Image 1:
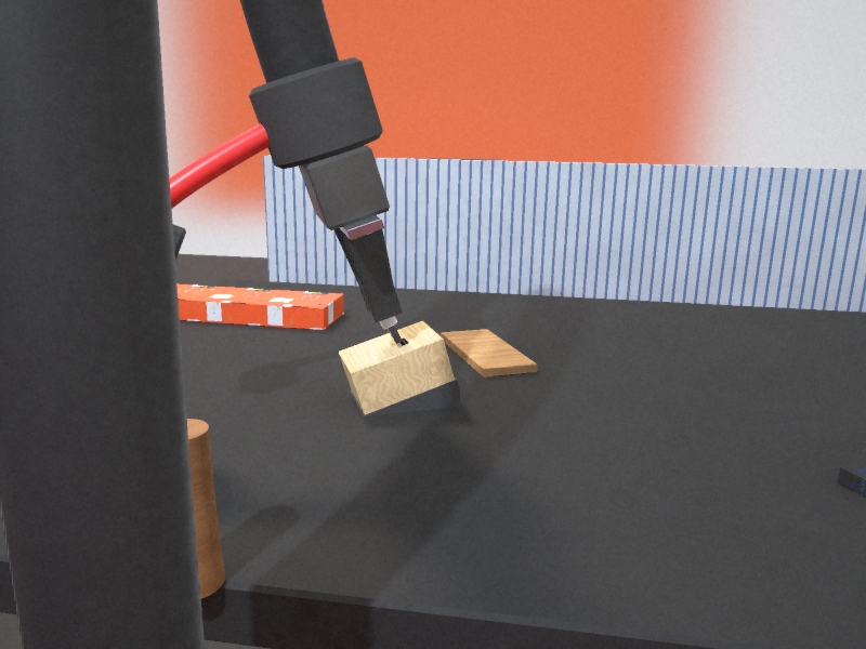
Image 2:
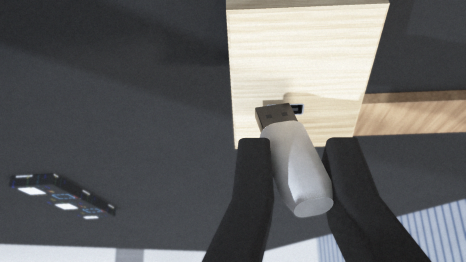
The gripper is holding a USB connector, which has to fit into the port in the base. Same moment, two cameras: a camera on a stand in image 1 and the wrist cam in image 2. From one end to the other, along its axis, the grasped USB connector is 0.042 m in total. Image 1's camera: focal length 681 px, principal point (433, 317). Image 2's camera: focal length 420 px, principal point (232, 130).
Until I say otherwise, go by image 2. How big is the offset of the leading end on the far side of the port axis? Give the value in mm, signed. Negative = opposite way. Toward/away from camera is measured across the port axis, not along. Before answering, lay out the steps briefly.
Image 2: leading end at (271, 109), port at (284, 109)
Image 1: leading end at (398, 341), port at (403, 341)
Let g be the gap along the axis, d the offset away from image 2's camera, and s the offset to the right in image 2
s ≈ -4.5 mm
In image 2 it looks -0.5 mm out along the axis: 0.74 g + 0.67 d + 0.01 s = -0.5
In image 1 it looks -3.1 mm across the axis (right is positive): 0.96 d - 0.27 s = -3.1
Solving: g = 3.5 mm, d = -4.5 mm
So: -4.5

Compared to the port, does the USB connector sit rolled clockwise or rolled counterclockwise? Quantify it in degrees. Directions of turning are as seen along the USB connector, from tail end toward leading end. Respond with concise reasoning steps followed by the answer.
Across its leading end, its midline runs from (254, 112) to (288, 107)
Matched to the port, that would run from (254, 112) to (288, 106)
So it's rolled about 2° clockwise
So: 2° clockwise

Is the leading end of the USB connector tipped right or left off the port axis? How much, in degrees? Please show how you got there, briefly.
Leading end at (271, 109)
30 mm back along its center line: (299, 174)
If it were straight, that would be at (278, 184)
The difference has a component of 21.8 px right
At about 3.44 px/mm, that's 21.8 / 3.44 = 6.3 mm
Its tail end leans asin(6.3 / 30) = 12° that way, so its leading end points left
So: 12° left

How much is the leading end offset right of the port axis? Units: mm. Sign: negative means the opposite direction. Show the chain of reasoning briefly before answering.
Leading end at (271, 109), port at (284, 109)
Gap along the axis ≈ 3.4 mm
Pushed straight in, it lands at (271, 102)
Its miss has a component of 12.9 px left
Scale that way ≈ 2.88 px/mm
Offset = 12.9 / 2.88 = 4.5 mm
So: -4.5

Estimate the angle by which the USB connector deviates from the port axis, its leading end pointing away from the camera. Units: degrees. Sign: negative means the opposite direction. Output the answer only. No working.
6
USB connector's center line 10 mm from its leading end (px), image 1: (391, 328)
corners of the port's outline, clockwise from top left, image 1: (397, 340), (404, 338), (409, 343), (402, 345)
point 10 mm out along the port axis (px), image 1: (399, 328)
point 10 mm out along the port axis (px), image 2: (287, 131)
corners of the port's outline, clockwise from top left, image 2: (267, 105), (302, 104), (301, 113), (267, 114)
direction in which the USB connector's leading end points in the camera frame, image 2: [-0.20, -0.66, 0.73]
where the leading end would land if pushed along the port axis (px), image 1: (399, 346)

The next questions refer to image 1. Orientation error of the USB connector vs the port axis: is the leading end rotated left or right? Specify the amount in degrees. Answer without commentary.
9° right

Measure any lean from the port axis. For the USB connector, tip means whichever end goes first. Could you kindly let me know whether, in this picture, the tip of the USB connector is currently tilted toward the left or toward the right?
The tip is tilted toward the right.
